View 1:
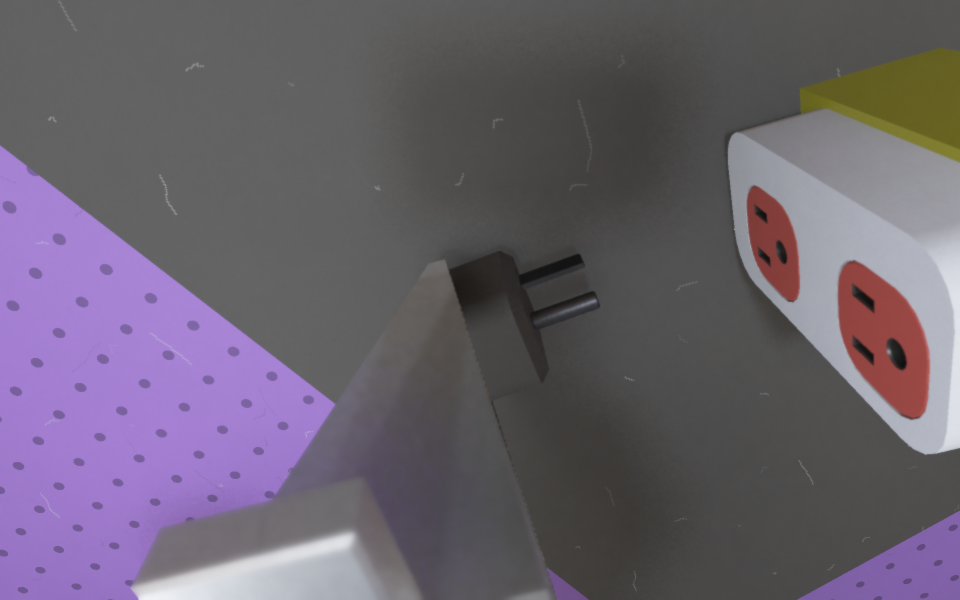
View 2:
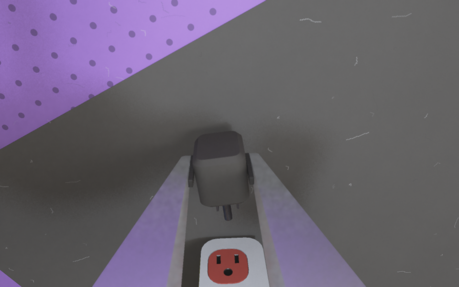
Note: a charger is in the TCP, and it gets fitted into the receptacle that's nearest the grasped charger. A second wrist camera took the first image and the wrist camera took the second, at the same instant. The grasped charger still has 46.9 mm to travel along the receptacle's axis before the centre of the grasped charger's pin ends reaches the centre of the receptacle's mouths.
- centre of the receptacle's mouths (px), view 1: (771, 243)
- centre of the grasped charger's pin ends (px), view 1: (593, 288)
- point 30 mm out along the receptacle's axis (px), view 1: (656, 273)
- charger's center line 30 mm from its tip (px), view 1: (486, 326)
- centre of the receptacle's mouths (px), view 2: (227, 265)
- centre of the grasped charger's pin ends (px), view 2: (228, 212)
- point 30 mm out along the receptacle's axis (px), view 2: (226, 232)
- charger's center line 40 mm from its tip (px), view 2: (219, 156)
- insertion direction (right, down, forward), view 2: [0.02, 0.89, 0.46]
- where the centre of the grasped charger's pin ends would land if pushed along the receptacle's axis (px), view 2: (229, 266)
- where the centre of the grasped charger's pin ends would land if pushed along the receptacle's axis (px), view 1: (772, 240)

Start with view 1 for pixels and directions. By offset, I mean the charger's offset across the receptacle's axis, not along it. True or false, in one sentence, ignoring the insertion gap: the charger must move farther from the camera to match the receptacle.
True, it must move farther from the camera.

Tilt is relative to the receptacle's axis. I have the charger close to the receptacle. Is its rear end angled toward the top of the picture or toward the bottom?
Bottom

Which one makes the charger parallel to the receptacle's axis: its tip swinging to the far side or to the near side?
far side

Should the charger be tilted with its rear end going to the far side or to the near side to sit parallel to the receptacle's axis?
near side

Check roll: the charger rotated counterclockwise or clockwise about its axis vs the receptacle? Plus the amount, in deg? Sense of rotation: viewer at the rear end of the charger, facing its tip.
counterclockwise, 1°

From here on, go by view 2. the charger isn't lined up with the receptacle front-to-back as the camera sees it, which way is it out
forward, toward the camera
